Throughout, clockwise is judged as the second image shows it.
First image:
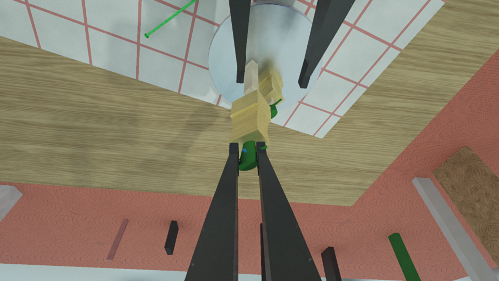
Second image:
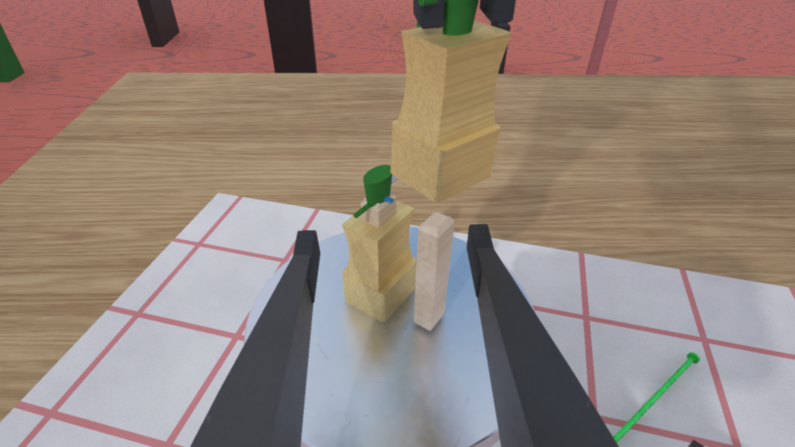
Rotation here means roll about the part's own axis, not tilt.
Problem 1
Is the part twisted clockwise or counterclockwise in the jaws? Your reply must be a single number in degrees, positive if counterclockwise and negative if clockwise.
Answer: 32
